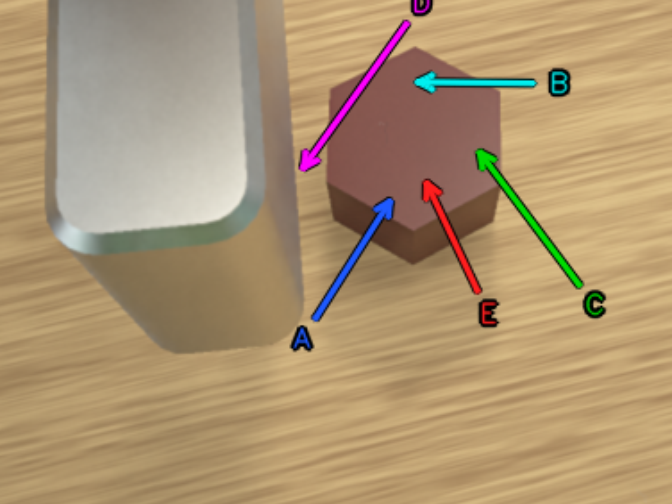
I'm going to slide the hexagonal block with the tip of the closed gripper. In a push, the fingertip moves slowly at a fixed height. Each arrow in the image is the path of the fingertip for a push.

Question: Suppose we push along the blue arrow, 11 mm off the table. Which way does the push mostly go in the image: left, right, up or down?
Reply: up

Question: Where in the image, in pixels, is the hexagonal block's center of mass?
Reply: (414, 157)

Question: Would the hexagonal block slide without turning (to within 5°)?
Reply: Yes.
